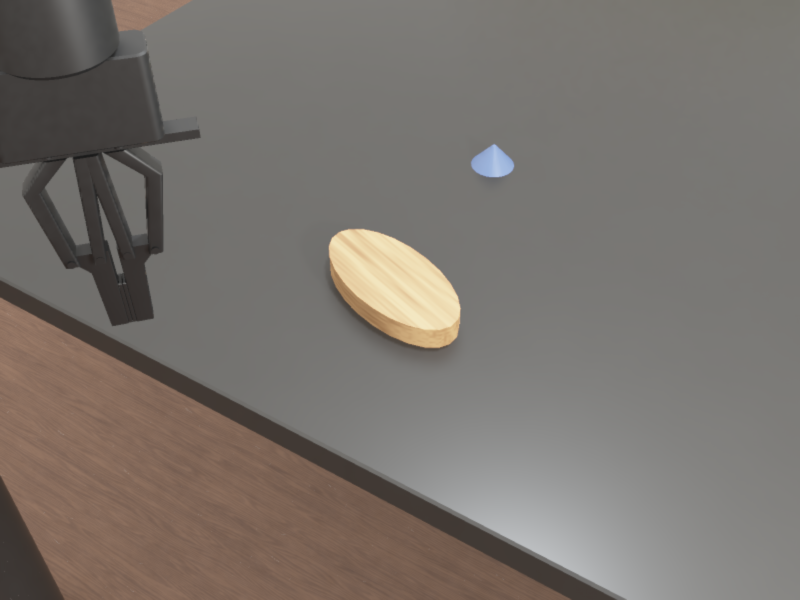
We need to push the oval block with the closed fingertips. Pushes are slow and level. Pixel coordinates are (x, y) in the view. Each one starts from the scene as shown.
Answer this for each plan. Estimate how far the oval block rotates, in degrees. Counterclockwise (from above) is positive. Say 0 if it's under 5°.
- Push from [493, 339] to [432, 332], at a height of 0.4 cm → -14
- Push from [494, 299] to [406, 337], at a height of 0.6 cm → -38
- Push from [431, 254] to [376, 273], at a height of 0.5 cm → 33
